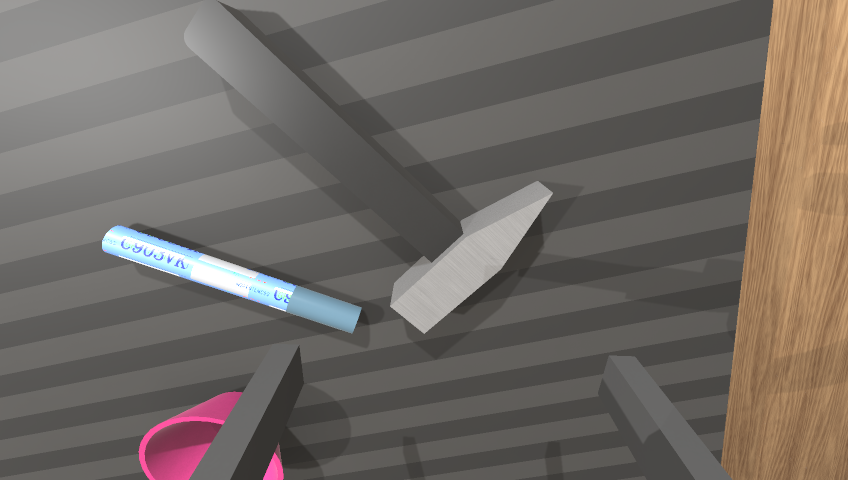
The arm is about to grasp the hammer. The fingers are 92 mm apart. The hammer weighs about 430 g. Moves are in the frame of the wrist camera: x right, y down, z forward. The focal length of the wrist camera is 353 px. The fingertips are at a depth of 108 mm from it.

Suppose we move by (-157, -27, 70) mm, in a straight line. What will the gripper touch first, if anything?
Nothing
